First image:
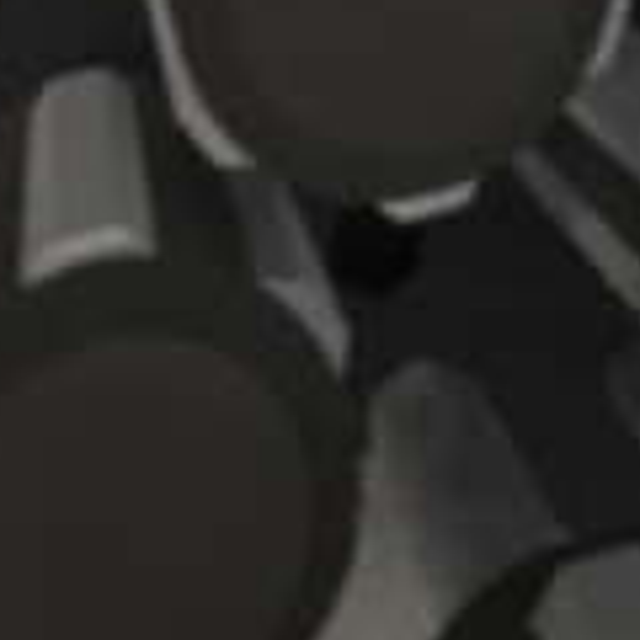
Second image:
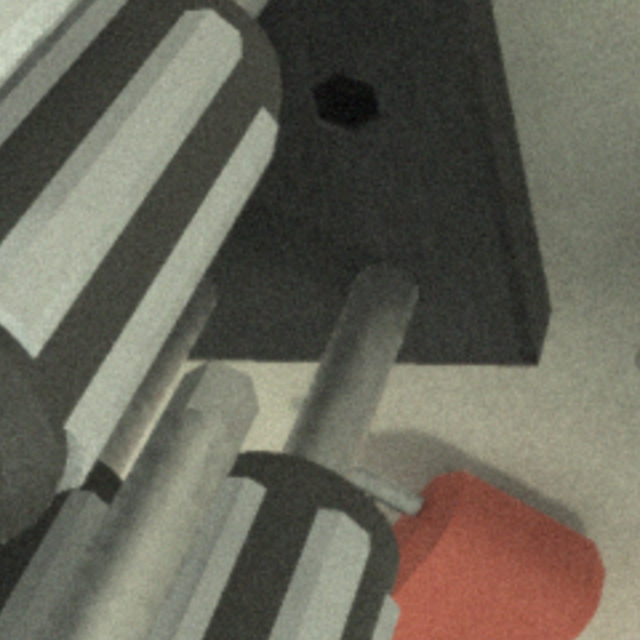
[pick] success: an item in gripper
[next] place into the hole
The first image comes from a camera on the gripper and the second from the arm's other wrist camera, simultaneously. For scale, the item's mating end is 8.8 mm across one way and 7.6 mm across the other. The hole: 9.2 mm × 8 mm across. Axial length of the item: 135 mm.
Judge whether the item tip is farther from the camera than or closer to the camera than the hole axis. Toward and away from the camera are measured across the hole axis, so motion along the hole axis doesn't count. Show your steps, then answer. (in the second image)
The second image: leading end at (223, 388), hole at (343, 104)
The first image: leading end at (421, 416), hole at (377, 246)
Let g be the gap along the axis, d the offset away from the second image's camera, and s the offset to the right in the second image
s ≈ 2.8 mm
In the second image it looks 34.4 mm out along the axis: 0.48 g + 0.88 d - 0.01 s = 34.4
In the first image it looks 12.0 mm out along the axis: 0.24 g - 0.97 d = 12.0
Solving: g = 64.9 mm, d = 3.7 mm
=> Farther
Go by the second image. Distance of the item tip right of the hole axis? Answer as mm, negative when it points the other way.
+2.8
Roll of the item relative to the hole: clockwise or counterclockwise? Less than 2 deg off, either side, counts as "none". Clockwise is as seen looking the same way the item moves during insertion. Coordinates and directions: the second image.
none
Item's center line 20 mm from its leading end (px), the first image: (463, 500)
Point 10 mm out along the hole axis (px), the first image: (389, 269)
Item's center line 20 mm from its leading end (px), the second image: (165, 497)
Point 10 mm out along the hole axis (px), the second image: (327, 135)
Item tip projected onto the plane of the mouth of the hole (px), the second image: (352, 133)
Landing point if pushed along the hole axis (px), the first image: (333, 228)
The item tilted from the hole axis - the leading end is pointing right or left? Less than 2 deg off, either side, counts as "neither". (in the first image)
neither
